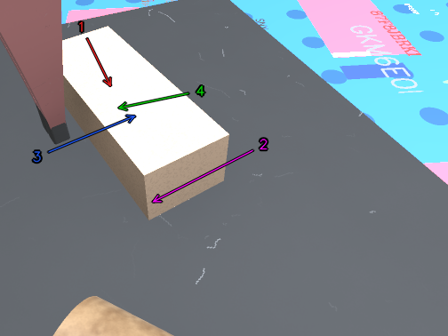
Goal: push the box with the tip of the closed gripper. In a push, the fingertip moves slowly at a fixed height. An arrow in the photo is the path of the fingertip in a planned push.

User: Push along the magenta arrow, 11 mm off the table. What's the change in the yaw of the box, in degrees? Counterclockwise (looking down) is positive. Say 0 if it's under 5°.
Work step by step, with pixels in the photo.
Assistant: The push goes from (252, 150) to (153, 201).
In the photo, it goes mostly left.
The center of mass is at (125, 108). Projected to the push's height, it's at (126, 116).
The push's line passes below the center of mass.
Pushing left, below the center of mass, turns it clockwise.
Answer: -31
